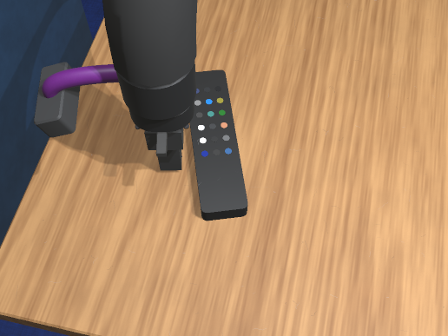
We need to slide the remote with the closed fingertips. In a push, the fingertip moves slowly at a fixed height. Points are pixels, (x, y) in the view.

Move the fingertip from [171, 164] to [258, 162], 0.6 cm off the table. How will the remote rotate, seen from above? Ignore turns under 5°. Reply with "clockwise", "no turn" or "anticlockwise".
anticlockwise
